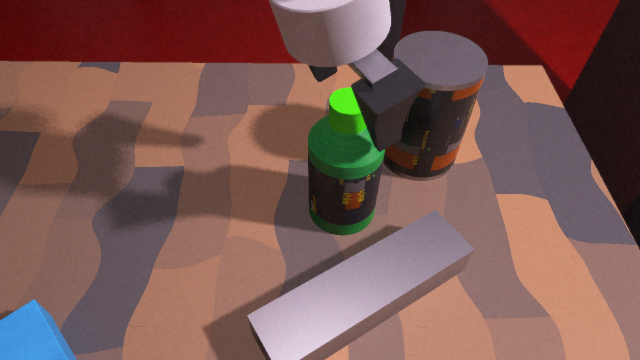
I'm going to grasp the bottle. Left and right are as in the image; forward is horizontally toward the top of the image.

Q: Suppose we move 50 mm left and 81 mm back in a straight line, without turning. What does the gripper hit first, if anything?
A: Nothing
